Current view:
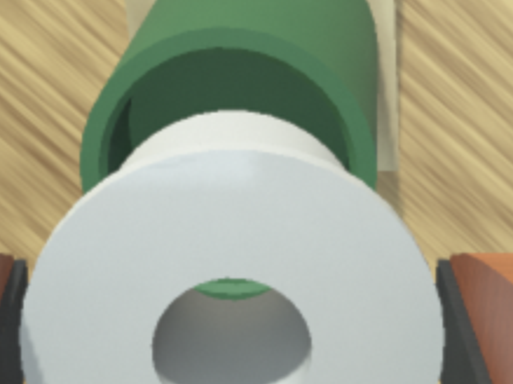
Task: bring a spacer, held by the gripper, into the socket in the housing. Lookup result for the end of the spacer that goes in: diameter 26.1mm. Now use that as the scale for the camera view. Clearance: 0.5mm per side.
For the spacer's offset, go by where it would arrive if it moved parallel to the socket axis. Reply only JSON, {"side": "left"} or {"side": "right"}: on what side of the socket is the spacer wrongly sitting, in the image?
{"side": "right"}
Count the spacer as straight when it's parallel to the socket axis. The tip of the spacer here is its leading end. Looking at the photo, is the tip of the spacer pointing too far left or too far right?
It's pointing too far left.
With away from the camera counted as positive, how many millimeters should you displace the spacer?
0.6 mm
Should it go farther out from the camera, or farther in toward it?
Farther out from the camera, 0.6 mm.
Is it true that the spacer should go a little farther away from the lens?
Yes
